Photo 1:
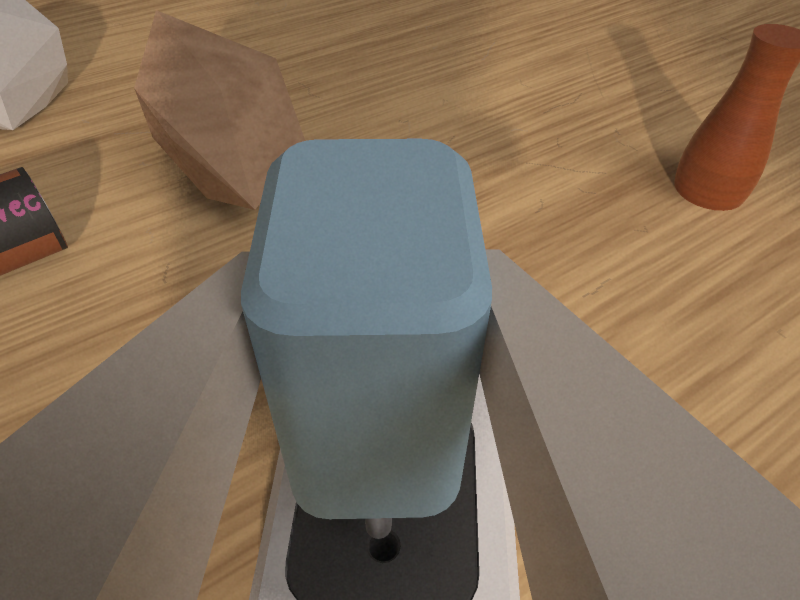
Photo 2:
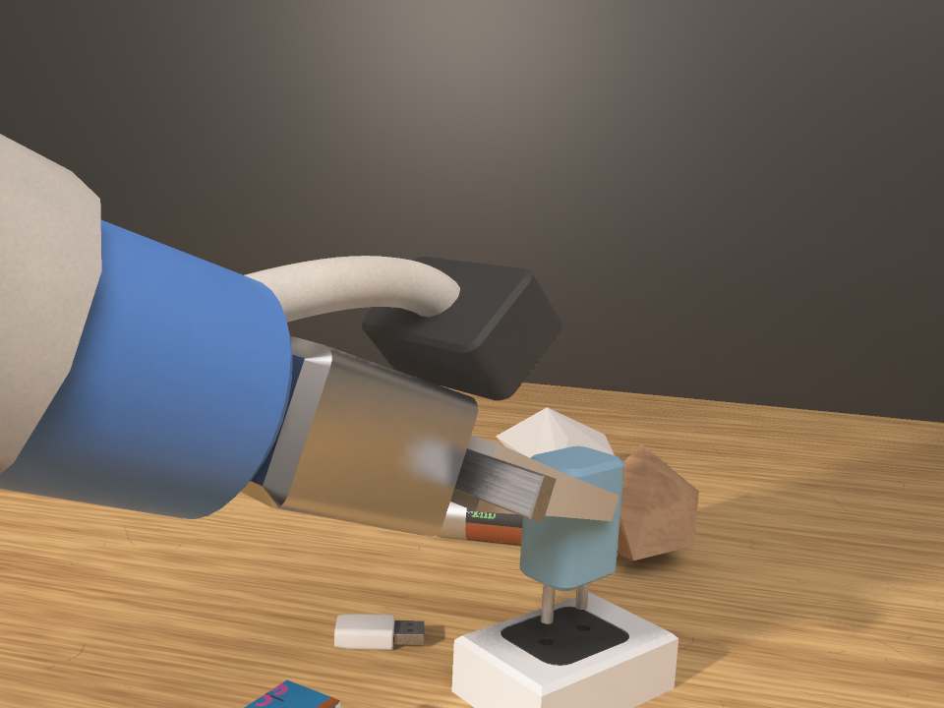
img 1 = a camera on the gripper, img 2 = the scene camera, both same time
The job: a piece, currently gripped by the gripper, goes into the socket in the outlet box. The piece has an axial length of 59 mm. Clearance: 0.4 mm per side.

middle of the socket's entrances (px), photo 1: [387, 493]
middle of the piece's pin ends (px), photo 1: [378, 474]
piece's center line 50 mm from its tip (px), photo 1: [370, 272]
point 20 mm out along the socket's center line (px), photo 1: [386, 439]
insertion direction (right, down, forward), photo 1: [-0.01, 0.67, 0.74]
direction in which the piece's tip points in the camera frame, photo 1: [-0.01, 0.69, 0.73]
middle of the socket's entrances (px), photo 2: [565, 634]
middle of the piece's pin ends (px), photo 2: [564, 615]
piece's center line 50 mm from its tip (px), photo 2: [574, 482]
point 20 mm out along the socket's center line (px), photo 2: [568, 582]
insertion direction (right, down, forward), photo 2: [-0.05, 0.98, 0.18]
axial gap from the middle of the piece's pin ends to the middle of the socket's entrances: 6.5 mm
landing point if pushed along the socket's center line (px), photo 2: [563, 632]
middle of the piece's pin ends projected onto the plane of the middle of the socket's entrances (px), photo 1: [379, 490]

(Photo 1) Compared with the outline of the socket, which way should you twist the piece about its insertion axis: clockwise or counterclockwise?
Twist it clockwise.

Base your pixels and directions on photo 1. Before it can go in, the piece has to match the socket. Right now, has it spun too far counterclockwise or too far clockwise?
counterclockwise

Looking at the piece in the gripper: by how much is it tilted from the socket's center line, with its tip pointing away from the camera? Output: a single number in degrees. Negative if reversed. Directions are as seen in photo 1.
-1

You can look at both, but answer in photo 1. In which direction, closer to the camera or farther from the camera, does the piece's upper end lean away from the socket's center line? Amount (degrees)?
farther, 1°

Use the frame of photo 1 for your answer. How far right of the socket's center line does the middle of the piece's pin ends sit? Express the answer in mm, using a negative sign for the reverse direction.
-1.5

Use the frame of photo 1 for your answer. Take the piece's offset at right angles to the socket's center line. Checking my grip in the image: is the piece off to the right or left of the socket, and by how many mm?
Left, 1.5 mm

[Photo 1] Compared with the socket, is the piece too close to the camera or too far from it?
Too far

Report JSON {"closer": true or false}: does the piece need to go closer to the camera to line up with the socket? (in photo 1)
{"closer": true}

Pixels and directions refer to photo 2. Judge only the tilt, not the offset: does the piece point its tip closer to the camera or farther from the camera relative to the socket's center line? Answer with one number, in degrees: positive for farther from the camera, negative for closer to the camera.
-1

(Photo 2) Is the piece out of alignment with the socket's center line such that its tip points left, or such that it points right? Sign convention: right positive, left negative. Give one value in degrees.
0
